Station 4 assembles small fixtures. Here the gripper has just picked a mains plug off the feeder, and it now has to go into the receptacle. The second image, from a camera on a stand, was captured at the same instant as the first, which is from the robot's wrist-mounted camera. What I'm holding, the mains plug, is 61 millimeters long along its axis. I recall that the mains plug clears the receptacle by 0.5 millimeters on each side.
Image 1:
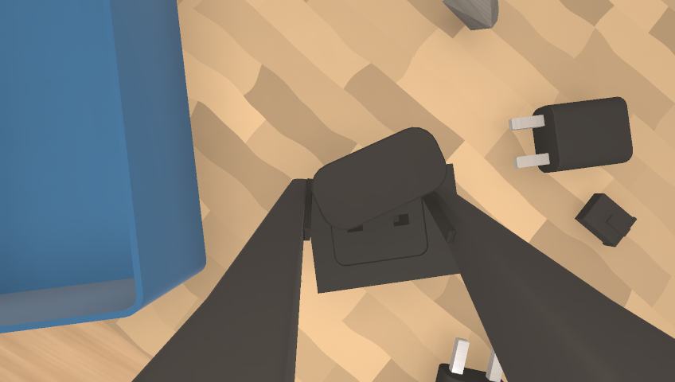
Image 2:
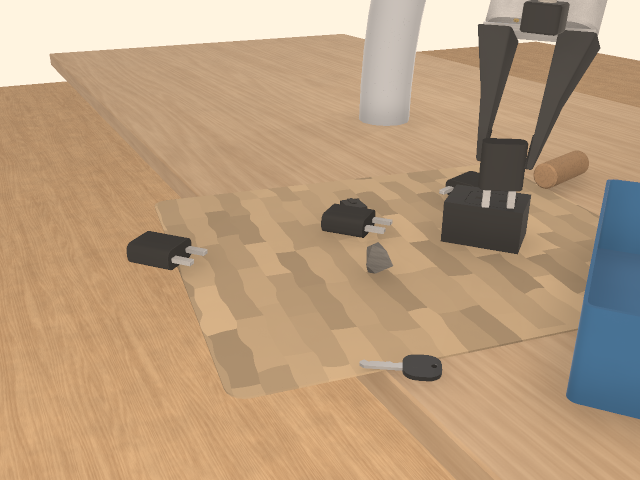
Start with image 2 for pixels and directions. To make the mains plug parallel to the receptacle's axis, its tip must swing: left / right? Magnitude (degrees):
0°
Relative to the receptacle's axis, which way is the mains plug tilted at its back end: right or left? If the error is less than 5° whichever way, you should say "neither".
neither
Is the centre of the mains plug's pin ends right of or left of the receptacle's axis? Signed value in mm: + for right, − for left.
6.1
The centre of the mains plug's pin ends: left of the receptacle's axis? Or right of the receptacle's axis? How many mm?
Right, 6.1 mm
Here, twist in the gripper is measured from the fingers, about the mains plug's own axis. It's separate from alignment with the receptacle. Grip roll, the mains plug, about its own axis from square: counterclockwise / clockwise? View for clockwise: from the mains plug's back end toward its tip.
Counterclockwise
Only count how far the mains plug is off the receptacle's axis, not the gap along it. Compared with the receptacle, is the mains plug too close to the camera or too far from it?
Too close
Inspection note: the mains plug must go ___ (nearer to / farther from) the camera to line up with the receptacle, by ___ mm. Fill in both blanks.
Farther from, 19.4 mm
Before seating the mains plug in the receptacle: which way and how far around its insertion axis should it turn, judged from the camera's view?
clockwise 17°
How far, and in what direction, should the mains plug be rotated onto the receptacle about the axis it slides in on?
17 degrees clockwise
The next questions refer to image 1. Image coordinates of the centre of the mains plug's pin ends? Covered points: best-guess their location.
[354, 186]
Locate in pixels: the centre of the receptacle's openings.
[377, 223]
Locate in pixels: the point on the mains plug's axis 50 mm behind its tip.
[373, 180]
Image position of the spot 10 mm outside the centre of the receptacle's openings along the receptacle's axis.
[382, 224]
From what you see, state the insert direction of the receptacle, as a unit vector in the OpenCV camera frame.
[-0.04, 0.01, 1.00]
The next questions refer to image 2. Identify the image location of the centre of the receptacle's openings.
[491, 199]
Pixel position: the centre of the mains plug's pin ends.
[497, 207]
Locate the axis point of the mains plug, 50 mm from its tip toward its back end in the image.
[503, 153]
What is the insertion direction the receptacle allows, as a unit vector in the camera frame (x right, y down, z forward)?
[-0.01, 0.91, 0.41]
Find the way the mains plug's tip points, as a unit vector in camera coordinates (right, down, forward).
[-0.01, 0.91, 0.41]
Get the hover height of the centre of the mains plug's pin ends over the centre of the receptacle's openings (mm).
0.2 mm
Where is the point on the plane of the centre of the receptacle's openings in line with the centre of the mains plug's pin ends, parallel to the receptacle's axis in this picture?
[497, 207]
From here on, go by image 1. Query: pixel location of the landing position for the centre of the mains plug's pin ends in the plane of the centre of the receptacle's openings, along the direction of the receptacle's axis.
[354, 186]
